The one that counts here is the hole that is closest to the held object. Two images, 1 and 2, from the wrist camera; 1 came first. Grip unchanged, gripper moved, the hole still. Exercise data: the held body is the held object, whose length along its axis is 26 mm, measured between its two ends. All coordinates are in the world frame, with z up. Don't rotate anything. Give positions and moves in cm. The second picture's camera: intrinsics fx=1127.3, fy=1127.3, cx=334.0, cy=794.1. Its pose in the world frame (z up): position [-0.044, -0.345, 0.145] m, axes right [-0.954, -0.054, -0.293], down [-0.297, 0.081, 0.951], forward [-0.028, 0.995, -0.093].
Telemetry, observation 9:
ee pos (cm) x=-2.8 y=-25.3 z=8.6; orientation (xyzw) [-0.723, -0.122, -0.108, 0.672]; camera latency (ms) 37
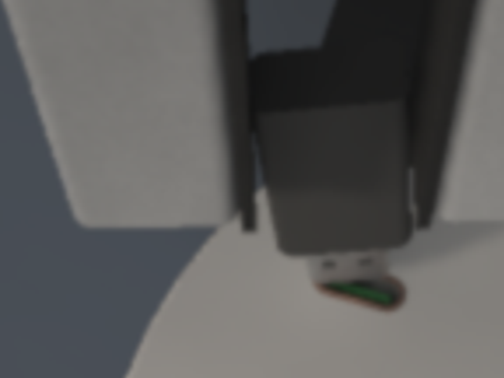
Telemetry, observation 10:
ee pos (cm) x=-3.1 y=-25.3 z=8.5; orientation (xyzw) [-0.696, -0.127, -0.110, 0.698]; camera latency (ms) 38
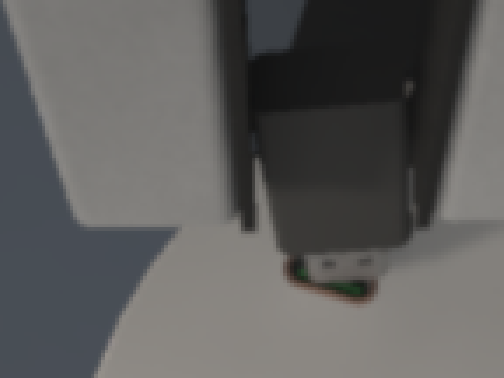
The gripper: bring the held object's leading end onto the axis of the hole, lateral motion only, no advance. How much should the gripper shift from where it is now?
x=0.2 y=0.0 z=0.1

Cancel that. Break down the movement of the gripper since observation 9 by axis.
x=-0.3 y=0.0 z=-0.1

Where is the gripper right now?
x=-3.1 y=-25.3 z=8.5

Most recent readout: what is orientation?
[-0.696, -0.127, -0.110, 0.698]

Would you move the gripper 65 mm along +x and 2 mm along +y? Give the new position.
x=3.4 y=-25.1 z=8.5
